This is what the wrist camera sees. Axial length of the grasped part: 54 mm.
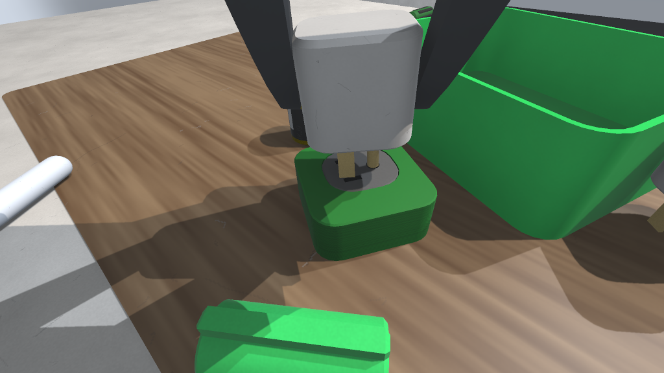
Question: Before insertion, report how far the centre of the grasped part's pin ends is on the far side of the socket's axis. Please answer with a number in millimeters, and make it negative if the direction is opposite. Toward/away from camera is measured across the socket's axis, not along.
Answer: -0.3
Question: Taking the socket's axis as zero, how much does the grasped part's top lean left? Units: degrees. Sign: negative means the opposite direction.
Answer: +2
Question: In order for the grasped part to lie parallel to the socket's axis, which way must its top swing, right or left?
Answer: Right
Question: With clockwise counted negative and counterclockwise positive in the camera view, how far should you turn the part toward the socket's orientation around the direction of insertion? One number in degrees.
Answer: +15°
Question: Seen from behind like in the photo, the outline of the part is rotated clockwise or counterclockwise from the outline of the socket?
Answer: clockwise
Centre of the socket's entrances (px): (359, 167)
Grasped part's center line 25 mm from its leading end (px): (357, 112)
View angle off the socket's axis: 53 degrees
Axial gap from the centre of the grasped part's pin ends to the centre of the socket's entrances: 0.8 mm
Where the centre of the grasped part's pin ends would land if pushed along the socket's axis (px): (358, 167)
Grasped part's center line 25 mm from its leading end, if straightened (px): (360, 111)
